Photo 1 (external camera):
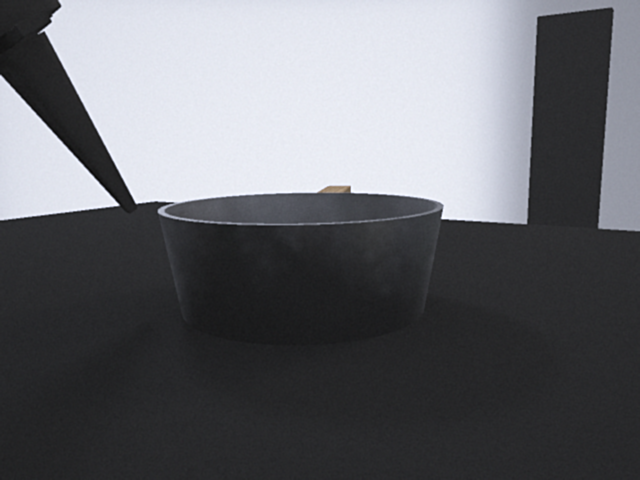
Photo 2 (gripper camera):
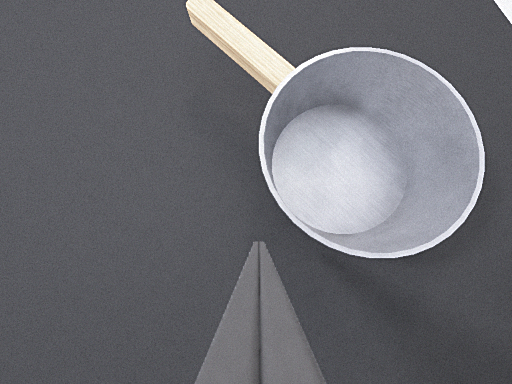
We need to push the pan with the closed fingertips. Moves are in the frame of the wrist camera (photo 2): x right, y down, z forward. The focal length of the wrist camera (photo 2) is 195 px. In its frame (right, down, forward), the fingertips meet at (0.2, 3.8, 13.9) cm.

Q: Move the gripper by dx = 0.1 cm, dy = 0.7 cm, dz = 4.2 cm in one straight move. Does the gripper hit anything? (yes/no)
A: no

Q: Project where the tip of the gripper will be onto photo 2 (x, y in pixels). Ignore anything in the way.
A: (259, 240)

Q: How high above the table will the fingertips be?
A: 1.4 cm

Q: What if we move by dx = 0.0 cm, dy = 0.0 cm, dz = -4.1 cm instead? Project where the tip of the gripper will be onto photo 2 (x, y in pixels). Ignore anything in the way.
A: (260, 266)

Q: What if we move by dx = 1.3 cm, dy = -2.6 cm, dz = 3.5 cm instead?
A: (272, 205)

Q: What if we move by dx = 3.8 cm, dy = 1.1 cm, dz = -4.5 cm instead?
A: (340, 291)

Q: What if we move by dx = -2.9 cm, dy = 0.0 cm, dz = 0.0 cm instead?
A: (218, 244)
